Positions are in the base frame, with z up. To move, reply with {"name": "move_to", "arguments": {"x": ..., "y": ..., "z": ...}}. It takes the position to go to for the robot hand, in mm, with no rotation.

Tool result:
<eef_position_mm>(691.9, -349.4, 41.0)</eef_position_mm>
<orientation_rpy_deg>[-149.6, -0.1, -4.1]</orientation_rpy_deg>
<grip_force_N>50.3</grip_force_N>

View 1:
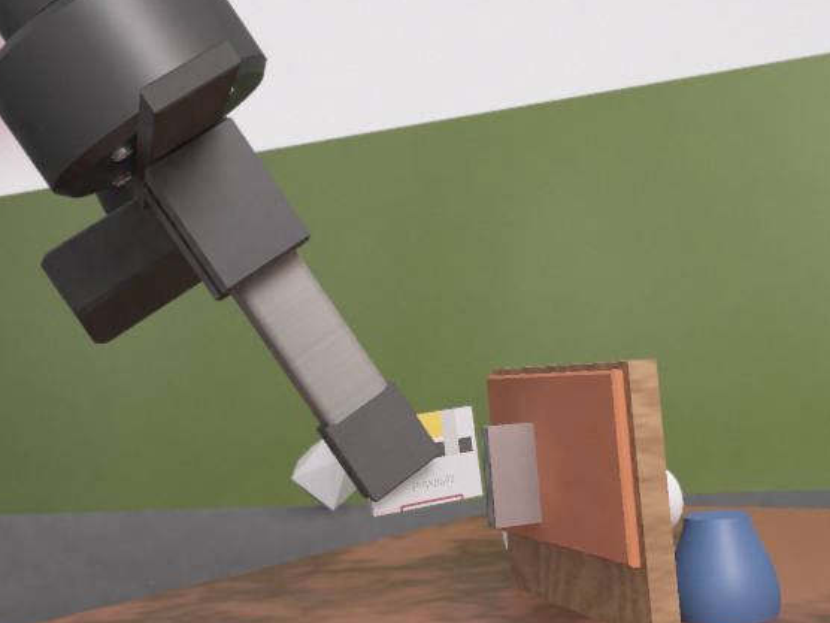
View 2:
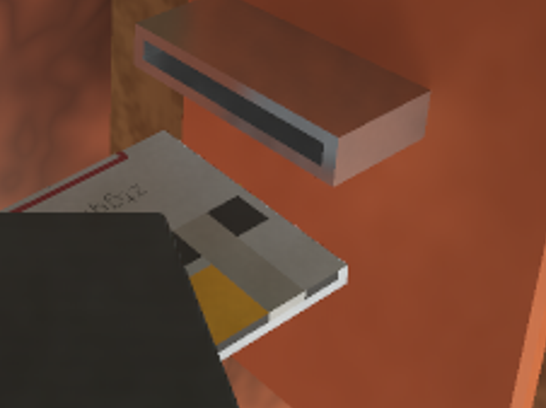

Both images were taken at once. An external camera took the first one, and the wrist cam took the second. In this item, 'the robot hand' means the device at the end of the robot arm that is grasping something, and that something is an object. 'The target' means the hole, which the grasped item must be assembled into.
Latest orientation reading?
[-149.6, -0.1, -4.1]
